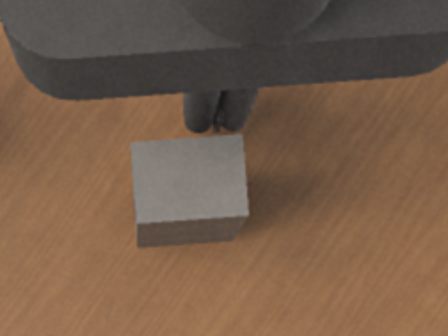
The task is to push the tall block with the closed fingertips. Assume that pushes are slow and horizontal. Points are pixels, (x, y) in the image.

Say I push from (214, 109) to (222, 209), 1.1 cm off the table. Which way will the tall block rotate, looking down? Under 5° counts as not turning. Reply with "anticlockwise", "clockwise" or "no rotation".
clockwise
